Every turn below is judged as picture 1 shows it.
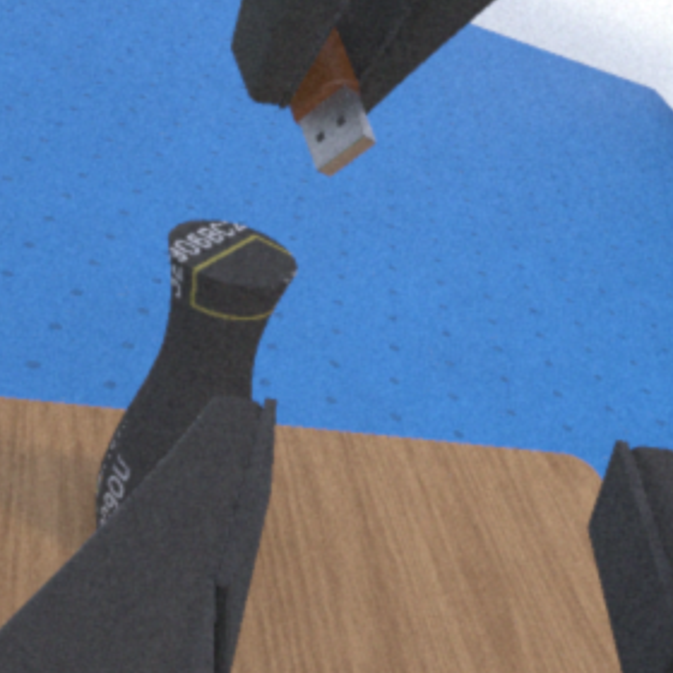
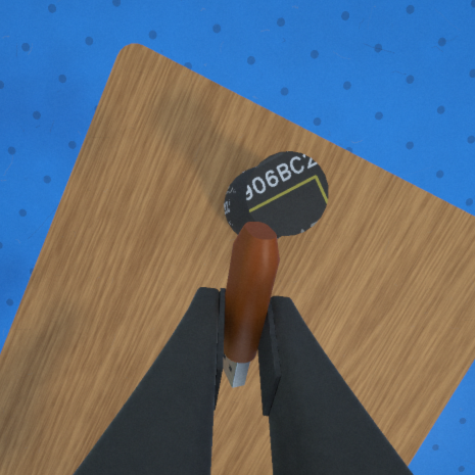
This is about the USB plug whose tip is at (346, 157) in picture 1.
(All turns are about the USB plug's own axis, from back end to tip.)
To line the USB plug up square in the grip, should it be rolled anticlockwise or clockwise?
Anticlockwise
